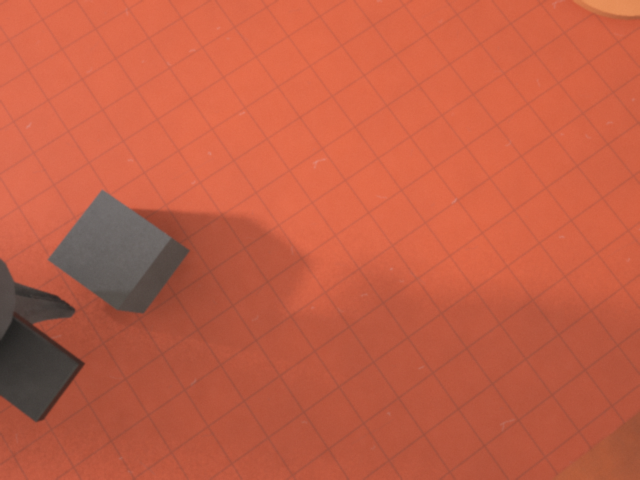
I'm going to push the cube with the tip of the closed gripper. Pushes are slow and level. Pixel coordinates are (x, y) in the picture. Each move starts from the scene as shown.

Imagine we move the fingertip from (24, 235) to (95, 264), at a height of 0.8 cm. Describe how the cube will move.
It slides, and turns counterclockwise by about 20° (seen from above).

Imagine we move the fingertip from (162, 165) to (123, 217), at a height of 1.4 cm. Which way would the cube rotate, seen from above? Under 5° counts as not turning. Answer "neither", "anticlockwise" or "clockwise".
anticlockwise

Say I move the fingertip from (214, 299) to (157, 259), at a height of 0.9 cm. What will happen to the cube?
It slides, and turns counterclockwise by about 15° (seen from above).
